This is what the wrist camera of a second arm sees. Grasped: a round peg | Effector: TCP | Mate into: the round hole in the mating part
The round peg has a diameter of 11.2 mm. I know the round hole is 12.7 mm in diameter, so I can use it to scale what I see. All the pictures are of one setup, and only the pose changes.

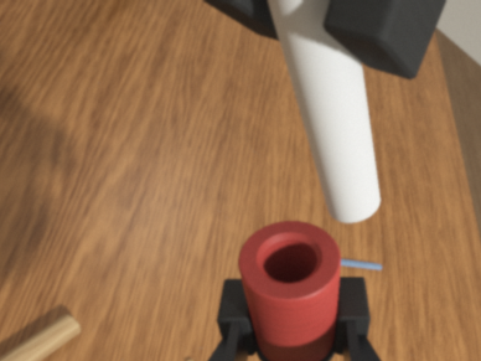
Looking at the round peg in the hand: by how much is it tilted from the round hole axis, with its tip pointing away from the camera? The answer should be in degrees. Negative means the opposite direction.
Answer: 0
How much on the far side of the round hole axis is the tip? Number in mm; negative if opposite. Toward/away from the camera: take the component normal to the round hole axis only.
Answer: +7
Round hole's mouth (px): x=289, y=257
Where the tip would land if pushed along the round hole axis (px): x=349, y=234

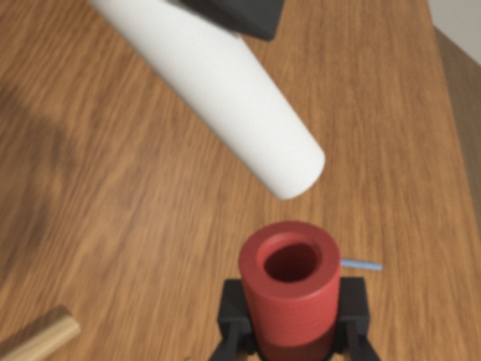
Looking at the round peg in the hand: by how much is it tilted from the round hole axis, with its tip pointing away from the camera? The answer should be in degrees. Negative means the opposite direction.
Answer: 0
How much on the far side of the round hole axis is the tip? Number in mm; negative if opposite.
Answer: -2
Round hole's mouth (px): x=289, y=257
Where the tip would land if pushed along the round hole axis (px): x=300, y=262

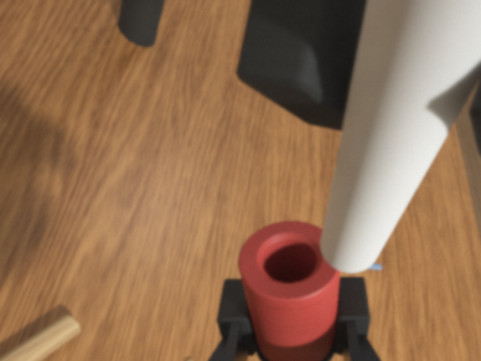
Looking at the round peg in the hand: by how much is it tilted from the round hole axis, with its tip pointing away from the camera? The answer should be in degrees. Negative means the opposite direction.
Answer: +17
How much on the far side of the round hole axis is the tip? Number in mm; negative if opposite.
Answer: -7
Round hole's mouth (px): x=289, y=257
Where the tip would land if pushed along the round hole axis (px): x=345, y=283

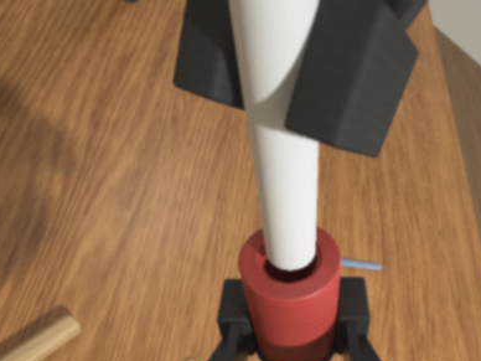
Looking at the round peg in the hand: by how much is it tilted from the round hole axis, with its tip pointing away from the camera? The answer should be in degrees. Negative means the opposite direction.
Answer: +3
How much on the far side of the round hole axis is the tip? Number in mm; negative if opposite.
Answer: +2
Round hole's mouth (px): x=289, y=257
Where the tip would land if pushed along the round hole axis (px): x=290, y=250
